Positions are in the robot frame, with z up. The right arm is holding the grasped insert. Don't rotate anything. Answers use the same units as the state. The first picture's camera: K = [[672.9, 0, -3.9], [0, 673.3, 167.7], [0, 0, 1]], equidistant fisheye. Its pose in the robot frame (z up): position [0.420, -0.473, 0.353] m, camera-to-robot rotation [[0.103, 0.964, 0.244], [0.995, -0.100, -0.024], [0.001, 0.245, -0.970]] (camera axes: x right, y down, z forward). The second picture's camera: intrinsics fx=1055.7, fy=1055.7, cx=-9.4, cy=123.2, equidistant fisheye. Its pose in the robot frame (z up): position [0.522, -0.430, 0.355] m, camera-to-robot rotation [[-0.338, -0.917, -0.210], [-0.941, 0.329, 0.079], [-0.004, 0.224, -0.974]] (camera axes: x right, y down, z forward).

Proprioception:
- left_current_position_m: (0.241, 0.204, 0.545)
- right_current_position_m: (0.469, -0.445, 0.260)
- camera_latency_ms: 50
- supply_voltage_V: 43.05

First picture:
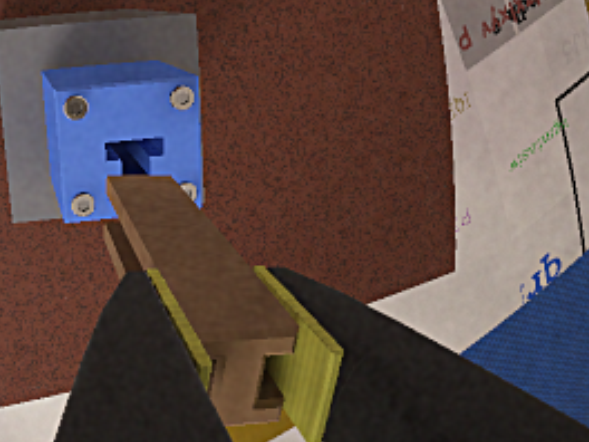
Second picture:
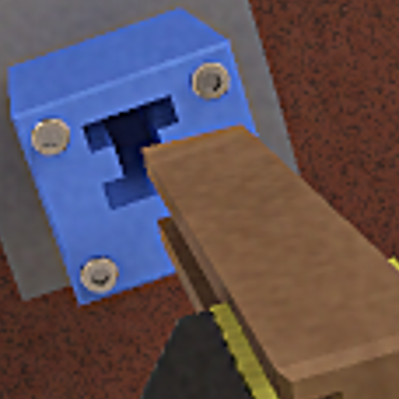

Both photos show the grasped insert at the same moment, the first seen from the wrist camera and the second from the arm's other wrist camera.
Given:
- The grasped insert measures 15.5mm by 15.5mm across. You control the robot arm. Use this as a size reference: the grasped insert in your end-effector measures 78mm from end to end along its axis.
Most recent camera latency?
50 ms
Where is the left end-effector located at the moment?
(0.241, 0.204, 0.545)
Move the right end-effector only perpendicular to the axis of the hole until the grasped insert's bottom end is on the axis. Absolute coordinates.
(0.468, -0.439, 0.260)
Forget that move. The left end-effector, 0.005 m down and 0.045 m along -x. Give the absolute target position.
(0.196, 0.204, 0.540)
